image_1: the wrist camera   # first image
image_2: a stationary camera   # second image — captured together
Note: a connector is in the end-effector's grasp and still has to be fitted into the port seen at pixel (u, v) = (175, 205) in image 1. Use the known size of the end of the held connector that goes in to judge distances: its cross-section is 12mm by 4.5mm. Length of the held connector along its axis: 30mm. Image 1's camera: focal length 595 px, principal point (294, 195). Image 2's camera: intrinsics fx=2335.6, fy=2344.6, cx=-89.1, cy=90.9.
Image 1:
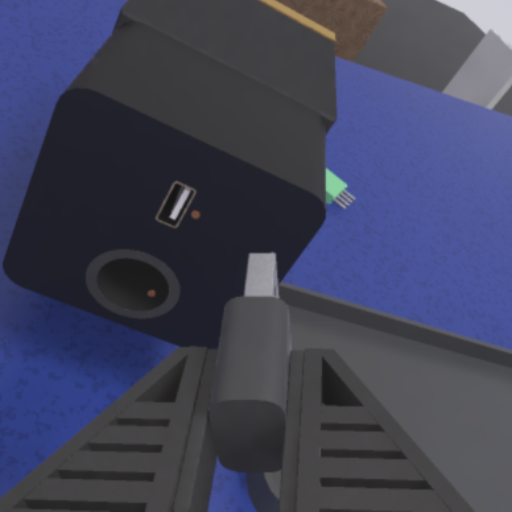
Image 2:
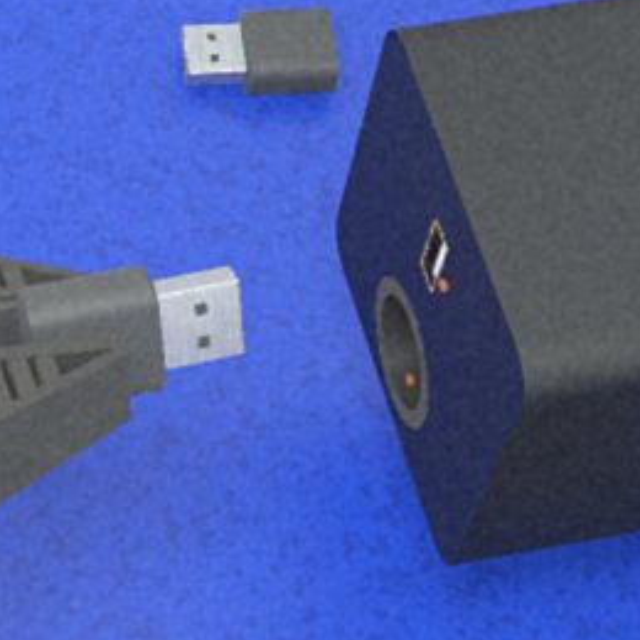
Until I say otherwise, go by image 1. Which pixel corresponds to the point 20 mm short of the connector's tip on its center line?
(255, 375)
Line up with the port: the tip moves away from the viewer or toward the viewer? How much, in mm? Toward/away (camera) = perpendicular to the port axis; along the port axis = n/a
Away, 18.7 mm
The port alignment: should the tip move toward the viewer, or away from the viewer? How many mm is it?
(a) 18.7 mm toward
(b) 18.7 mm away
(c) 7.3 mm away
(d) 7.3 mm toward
b
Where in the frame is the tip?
(264, 277)
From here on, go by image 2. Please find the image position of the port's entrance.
(433, 255)
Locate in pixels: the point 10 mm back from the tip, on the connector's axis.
(168, 323)
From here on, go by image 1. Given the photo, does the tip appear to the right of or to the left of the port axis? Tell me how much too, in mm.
Right, 20.7 mm
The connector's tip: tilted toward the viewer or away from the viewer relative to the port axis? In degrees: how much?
Toward, 1.6°
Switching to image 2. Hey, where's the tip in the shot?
(237, 309)
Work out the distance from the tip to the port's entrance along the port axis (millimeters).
37.8 mm
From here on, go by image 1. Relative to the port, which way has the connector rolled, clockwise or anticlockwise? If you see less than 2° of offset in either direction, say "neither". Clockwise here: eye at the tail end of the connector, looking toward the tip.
Anticlockwise
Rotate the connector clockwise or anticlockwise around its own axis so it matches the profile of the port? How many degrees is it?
Clockwise, 30.5°
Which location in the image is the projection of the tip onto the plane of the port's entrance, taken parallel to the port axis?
(278, 162)
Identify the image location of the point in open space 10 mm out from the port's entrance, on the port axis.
(166, 231)
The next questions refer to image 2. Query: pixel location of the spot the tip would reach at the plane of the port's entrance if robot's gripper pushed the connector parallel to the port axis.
(496, 266)
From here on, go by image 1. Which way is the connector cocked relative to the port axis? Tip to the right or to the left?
Left
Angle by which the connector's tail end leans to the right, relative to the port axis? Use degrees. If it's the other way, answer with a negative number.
1.5
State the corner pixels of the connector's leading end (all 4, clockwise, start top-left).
(248, 252), (275, 251), (279, 301), (254, 301)
